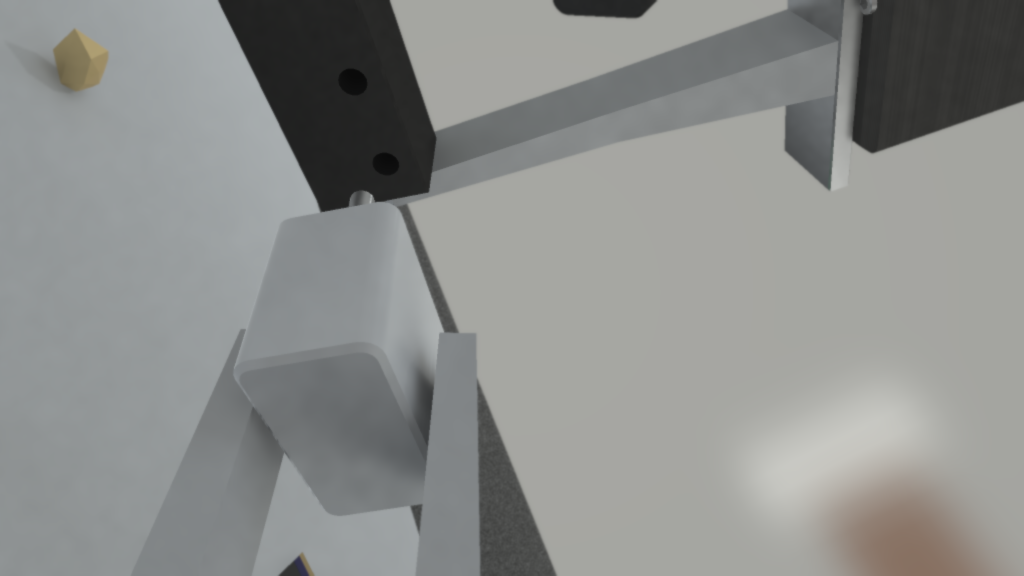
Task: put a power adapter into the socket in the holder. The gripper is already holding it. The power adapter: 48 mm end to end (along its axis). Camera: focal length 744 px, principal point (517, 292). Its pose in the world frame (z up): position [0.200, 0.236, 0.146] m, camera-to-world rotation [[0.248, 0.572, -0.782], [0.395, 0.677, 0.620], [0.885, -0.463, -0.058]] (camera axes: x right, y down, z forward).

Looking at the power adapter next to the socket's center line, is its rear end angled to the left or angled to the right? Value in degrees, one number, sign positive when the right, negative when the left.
+2.2
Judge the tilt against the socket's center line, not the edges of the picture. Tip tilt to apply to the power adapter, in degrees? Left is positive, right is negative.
-2.2°
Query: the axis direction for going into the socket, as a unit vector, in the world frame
[-0.97, 0.00, 0.26]
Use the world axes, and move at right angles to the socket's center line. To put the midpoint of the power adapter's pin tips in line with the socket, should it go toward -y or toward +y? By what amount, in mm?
-y, 12.7 mm
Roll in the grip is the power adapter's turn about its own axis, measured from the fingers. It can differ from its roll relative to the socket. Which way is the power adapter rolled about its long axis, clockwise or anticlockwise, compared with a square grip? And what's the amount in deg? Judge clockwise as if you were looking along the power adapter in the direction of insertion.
Anticlockwise, 12.5°
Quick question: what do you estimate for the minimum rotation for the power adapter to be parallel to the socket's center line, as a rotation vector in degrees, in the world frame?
[0, 2, -1]
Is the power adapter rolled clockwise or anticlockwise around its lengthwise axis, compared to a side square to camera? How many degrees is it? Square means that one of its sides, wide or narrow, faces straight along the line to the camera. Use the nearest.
Anticlockwise, 23.9°
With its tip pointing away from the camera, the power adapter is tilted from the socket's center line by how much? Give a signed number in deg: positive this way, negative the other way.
+0.9
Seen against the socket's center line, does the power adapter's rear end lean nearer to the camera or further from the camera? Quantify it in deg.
Nearer, 0.9°
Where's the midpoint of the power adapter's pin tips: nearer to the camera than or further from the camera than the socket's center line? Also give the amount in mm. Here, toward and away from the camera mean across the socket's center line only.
Further, 11.0 mm
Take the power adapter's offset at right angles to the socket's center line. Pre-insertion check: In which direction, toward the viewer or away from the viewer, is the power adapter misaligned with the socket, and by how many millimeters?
Away from the viewer, 11.0 mm
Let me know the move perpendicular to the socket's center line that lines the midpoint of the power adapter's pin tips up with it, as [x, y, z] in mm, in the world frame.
[0.6, -12.7, 2.2]
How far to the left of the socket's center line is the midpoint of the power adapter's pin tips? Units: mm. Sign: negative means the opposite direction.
-6.7
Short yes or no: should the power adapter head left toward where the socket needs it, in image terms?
Yes
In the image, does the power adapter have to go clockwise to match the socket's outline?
No.
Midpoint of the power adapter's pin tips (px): (378, 238)
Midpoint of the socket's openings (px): (370, 124)
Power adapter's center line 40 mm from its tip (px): (355, 401)
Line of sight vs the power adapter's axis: 38.5°
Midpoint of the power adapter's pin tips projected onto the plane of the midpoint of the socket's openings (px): (391, 177)
